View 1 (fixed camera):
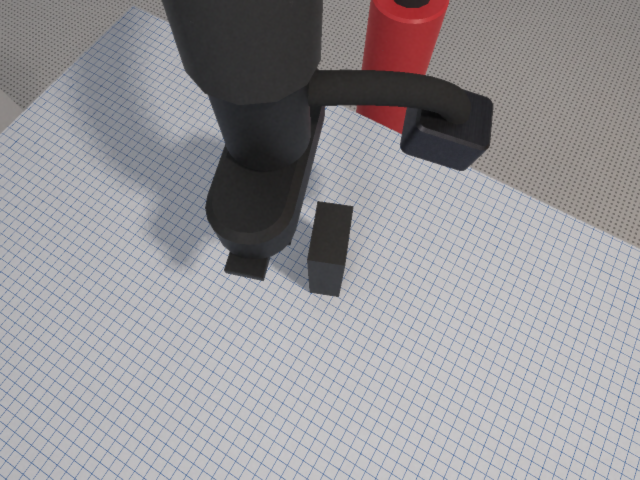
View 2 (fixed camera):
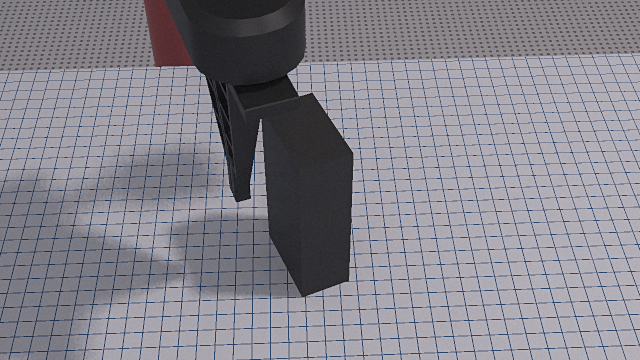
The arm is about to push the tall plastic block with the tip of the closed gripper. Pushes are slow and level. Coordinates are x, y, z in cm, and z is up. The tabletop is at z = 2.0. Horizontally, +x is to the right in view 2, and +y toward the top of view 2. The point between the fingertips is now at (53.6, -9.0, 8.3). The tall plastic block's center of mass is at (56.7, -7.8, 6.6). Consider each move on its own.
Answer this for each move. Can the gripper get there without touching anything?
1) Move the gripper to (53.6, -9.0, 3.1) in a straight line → Yes
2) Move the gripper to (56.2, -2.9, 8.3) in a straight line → No
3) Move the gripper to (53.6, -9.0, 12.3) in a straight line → Yes
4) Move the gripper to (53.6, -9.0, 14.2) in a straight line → Yes
